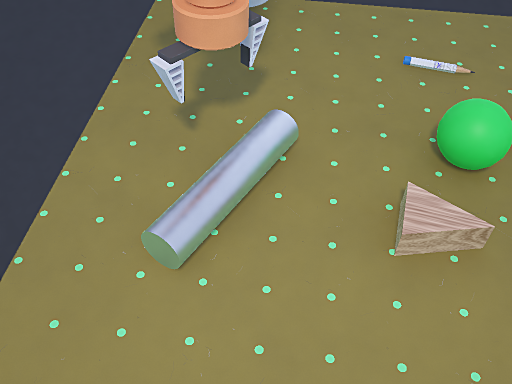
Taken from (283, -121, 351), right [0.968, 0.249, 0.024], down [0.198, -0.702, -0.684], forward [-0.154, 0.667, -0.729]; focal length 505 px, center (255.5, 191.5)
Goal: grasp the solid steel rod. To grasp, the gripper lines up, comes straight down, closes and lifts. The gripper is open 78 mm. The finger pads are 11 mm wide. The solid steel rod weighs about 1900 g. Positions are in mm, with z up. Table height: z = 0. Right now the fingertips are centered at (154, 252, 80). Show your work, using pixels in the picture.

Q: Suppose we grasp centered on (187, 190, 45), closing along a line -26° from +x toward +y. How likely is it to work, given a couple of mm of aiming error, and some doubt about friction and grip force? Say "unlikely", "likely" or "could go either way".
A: Open fingertips: (198, 140) and (263, 180)
Their height above the table: 45 mm
Way in: clear.
Between the pads: nothing. They close 5 mm short of it.
Answer: unlikely
